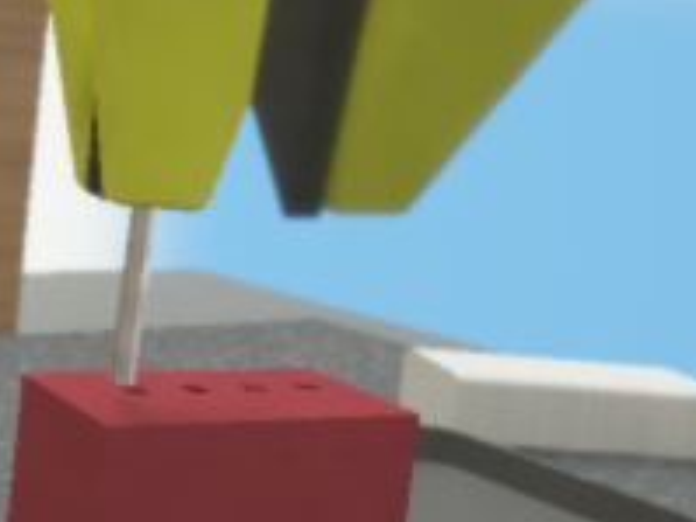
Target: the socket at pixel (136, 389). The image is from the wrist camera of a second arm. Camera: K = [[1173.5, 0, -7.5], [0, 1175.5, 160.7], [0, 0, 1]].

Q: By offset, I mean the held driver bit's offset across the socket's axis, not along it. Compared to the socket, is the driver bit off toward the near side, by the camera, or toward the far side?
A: Toward the near side, 7.2 mm.

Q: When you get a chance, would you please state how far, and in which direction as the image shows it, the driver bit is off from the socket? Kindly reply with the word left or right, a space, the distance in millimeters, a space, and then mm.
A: left 2.2 mm
